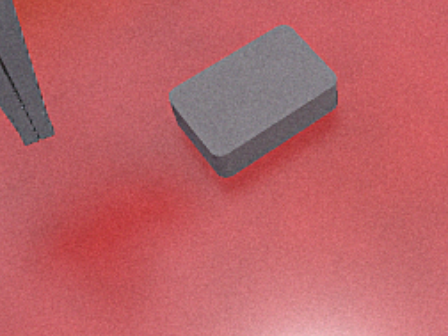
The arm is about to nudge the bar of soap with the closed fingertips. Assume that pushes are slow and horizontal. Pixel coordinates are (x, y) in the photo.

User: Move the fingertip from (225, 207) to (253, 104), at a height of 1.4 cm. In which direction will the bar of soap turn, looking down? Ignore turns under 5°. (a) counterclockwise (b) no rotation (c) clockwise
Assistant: c
